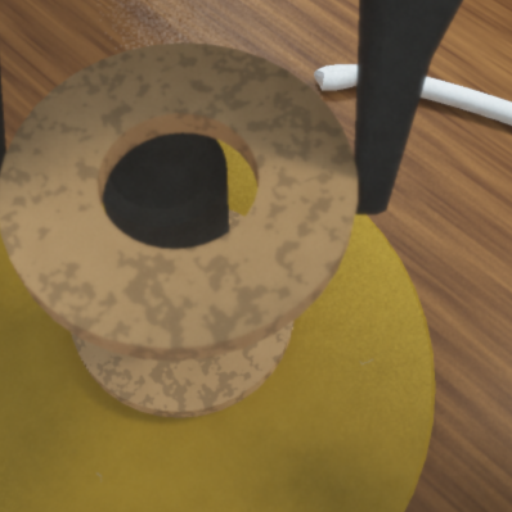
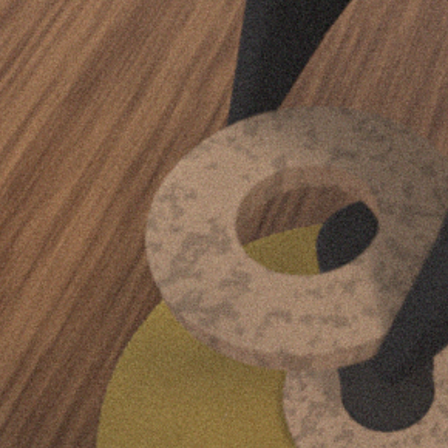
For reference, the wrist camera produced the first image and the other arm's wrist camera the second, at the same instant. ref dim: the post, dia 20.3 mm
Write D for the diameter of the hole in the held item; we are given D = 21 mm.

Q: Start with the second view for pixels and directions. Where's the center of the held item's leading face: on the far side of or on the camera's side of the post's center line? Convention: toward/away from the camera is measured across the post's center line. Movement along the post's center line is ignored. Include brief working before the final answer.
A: The second view: lower end at [311, 238], post at [374, 235]
The first view: lower end at [180, 195], post at [161, 162]
Let g be the gap along the axis, d the offset away from the second view's camera, and s the offset to the right in the second view
s ≈ -10.0 mm
In the second view it looks 0.3 mm out along the axis: 0.65 g + 0.76 d + 0.04 s = 0.3
In the first view it looks 1.9 mm across the axis (right is positive): -0.85 d + 0.52 s = 1.9
Solving: g = 10.8 mm, d = -8.4 mm
Final answer: Camera's side

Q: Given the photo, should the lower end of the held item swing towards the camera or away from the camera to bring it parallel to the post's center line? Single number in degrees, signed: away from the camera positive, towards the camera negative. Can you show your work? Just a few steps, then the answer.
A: Lower end at [311, 238]
10 mm back along its center line: [303, 190]
If it were straight, that would be at [302, 191]
The difference has a component of 0.3 px away from the camera
At about 5.37 px/mm, that's 0.3 / 5.37 = 0.1 mm
Its upper end leans asin(0.1 / 10) = 1° that way, so its lower end points towards the camera
Final answer: 1

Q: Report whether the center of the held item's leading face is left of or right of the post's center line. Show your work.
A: Lower end at [311, 238], post at [374, 235]
Gap along the axis ≈ 10.9 mm
Pushed straight on, it lands at [319, 283]
Its miss has a component of 60.9 px left
Scale that way ≈ 6.11 px/mm
Offset = 60.9 / 6.11 = 10.0 mm
Final answer: Left
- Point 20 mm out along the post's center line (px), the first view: [148, 81]
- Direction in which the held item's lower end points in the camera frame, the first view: [0.00, 0.54, 0.84]
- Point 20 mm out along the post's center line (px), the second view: [367, 144]
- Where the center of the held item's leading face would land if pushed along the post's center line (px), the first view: [185, 233]

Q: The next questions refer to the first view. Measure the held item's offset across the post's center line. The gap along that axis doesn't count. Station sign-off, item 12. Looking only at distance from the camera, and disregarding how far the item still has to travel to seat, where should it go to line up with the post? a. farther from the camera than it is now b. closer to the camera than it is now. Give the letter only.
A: a

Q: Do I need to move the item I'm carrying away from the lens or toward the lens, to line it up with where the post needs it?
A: I need to move it away from the lens.
